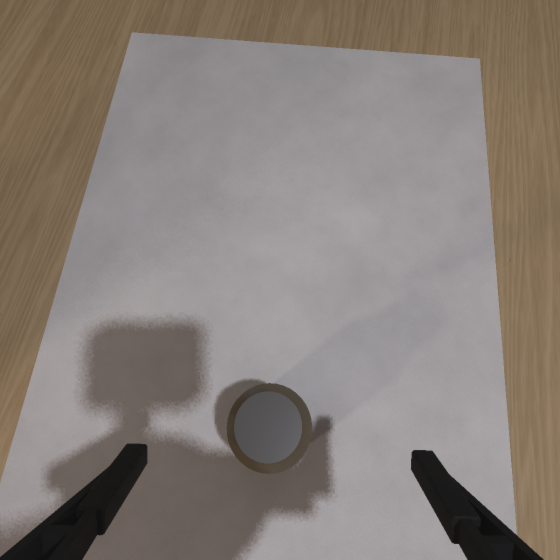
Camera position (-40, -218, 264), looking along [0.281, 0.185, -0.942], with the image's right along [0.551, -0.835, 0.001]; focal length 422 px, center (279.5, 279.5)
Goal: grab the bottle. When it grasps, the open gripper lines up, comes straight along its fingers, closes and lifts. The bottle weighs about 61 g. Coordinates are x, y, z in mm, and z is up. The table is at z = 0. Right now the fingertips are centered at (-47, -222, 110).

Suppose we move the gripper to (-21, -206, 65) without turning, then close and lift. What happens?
A finger catches its edge, and pushes it aside.

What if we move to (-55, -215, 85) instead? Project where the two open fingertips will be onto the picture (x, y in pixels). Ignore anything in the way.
(140, 458) and (366, 463)

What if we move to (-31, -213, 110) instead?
(158, 396) and (409, 401)

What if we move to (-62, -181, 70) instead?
(78, 423) and (281, 427)

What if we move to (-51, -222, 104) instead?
(146, 462) and (399, 468)
